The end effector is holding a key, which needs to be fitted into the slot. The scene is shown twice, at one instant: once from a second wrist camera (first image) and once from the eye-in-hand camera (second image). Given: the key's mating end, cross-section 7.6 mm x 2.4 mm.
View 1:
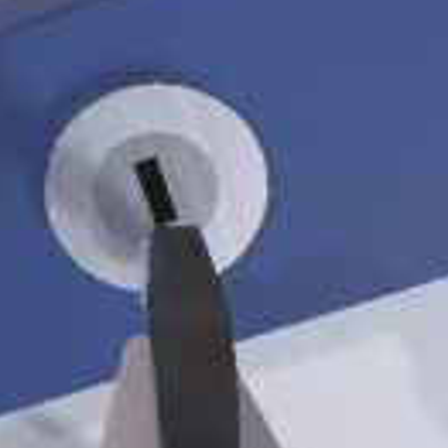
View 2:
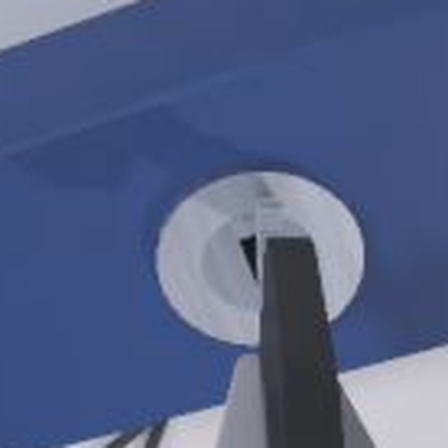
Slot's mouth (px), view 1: [155, 191]
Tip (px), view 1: [150, 261]
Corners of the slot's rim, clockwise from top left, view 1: [132, 163], [156, 155], [179, 219], [155, 227]
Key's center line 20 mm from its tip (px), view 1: [166, 349]
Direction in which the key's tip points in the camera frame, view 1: [0.01, -0.23, 0.97]
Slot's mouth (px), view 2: [260, 263]
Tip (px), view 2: [267, 207]
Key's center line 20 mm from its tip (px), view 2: [279, 330]
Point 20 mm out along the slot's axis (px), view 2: [271, 382]
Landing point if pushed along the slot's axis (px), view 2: [266, 204]
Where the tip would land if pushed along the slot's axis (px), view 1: [149, 259]
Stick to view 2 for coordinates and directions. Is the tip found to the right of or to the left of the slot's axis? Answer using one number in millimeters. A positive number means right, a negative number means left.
1.5
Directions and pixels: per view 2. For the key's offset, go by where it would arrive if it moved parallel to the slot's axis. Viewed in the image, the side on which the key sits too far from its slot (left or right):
Right
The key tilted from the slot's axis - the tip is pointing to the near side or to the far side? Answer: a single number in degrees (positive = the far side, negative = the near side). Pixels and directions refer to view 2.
-3.5
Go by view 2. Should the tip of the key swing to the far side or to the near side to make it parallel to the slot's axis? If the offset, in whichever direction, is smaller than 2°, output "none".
Far side
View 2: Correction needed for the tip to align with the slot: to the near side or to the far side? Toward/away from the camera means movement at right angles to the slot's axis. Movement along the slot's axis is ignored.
Far side
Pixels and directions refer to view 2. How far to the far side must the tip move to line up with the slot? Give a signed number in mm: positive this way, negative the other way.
7.8
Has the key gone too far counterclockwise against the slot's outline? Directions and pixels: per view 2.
No
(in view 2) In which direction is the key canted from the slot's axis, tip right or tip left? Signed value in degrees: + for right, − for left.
0.7
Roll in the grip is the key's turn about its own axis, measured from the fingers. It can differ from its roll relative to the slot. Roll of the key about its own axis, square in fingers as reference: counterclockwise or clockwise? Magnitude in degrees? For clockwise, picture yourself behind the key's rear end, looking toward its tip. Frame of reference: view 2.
0.0°
